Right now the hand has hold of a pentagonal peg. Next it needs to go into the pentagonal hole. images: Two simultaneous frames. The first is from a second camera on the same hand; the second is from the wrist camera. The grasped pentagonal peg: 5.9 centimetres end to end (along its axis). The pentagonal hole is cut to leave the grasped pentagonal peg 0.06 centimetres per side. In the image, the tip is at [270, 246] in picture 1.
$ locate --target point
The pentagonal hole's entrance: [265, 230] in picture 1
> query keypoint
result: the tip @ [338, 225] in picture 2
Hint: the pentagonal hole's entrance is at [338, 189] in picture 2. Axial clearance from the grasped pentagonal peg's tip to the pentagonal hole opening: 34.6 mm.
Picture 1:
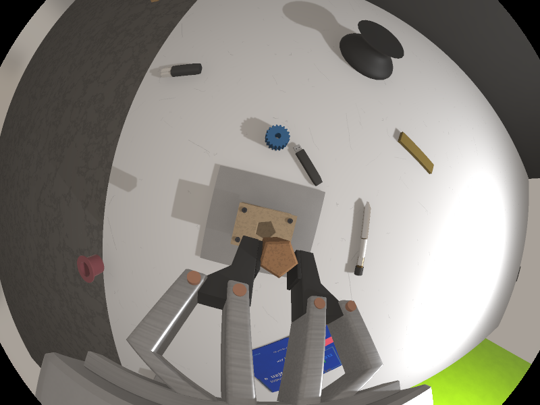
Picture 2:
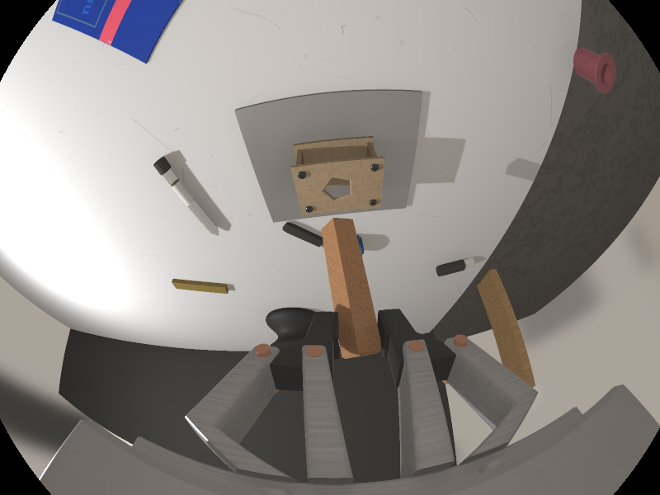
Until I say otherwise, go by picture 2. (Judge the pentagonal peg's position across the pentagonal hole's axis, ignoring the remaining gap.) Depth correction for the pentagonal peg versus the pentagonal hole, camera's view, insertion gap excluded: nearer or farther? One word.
farther
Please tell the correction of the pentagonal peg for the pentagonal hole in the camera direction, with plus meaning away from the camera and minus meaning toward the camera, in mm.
+5.7 mm
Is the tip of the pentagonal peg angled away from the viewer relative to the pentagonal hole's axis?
no
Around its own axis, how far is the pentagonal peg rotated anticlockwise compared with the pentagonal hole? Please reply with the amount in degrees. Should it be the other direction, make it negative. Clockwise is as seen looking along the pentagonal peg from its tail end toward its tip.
-3
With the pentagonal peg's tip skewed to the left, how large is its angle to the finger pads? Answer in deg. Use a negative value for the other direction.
8
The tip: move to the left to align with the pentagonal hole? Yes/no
no
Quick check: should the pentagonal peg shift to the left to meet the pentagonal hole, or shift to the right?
It should shift to the right.
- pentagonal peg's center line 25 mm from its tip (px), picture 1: [272, 250]
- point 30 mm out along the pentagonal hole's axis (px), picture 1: [267, 236]
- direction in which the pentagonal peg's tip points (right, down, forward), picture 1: [-0.06, 0.14, 0.99]
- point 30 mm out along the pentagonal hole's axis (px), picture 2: [343, 225]
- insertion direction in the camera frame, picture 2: [-0.08, -0.79, 0.60]
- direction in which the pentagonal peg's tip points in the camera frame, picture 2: [-0.15, -0.87, 0.48]
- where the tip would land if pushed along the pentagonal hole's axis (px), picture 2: [332, 182]
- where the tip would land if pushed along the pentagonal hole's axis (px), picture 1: [267, 237]
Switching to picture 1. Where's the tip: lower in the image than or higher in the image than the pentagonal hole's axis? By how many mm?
6.1 mm lower
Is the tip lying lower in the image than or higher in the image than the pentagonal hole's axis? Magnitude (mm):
6.1 mm lower
